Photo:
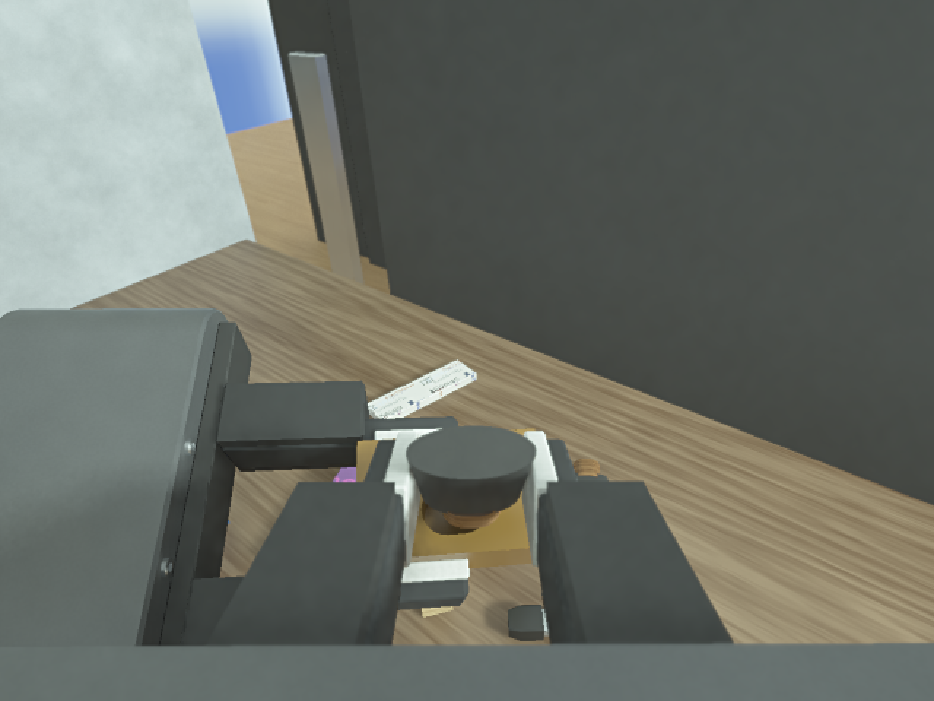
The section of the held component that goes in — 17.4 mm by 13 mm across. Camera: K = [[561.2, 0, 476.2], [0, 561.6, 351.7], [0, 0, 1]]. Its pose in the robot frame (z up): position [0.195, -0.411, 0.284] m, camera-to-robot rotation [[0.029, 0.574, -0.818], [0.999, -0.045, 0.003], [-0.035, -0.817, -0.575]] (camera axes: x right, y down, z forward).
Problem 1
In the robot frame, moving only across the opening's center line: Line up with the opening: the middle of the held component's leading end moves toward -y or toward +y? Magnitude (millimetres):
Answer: 5 mm -y
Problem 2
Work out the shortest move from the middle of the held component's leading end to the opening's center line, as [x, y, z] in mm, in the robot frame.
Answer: [-0.2, -4.7, 0.2]
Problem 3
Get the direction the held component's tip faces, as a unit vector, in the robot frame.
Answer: [-0.42, -0.03, -0.91]
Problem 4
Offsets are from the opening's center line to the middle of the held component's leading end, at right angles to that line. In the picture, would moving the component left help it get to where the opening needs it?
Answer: Yes
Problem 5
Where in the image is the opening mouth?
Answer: (455, 507)
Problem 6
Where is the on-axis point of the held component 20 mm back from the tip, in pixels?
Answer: (471, 485)
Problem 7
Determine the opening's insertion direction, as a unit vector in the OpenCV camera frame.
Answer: [0.00, 0.51, 0.86]
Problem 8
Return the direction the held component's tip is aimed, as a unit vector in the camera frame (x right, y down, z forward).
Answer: [-0.01, 0.50, 0.86]
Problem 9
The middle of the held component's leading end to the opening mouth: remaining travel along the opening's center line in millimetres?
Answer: 2 mm
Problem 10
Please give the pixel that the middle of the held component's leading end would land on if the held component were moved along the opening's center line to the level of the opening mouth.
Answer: (471, 507)
